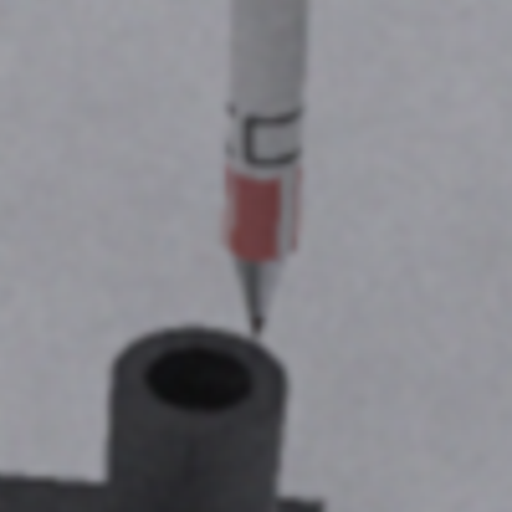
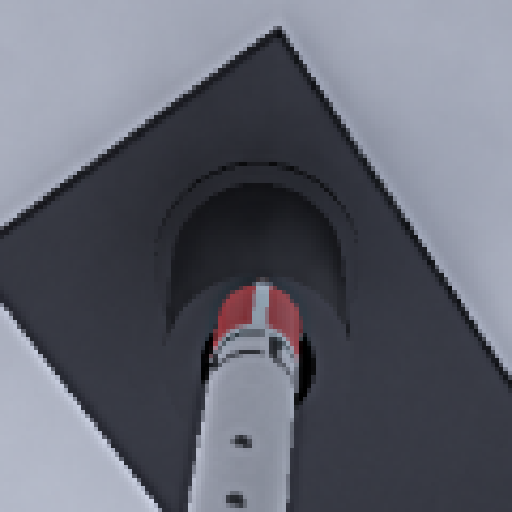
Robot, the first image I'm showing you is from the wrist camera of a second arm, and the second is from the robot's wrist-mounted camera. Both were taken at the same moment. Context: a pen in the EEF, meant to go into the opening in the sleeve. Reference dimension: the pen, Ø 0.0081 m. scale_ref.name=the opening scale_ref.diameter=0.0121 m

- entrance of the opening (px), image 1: (199, 379)
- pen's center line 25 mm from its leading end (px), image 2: (253, 374)
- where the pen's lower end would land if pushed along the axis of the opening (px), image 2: (264, 277)
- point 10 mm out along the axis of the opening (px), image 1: (205, 305)
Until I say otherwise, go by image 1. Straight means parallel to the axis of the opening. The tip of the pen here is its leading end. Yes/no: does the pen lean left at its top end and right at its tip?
yes
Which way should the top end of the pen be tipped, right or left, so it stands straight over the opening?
It should be tipped right.
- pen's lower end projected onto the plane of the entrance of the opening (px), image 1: (256, 343)
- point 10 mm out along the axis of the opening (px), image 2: (257, 403)
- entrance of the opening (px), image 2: (257, 367)
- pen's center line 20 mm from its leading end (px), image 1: (262, 182)
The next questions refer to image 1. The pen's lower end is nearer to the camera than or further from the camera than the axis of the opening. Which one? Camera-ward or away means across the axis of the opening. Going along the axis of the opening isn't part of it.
further
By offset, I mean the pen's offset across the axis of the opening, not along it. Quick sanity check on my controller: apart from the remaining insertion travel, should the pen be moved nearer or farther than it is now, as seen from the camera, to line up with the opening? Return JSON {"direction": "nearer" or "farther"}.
{"direction": "nearer"}
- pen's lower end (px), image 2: (264, 281)
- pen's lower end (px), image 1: (256, 335)
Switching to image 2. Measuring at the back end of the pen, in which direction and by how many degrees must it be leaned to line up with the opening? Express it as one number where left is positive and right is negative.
-2.7°
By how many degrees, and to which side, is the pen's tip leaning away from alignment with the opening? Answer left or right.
2.7 degrees, right
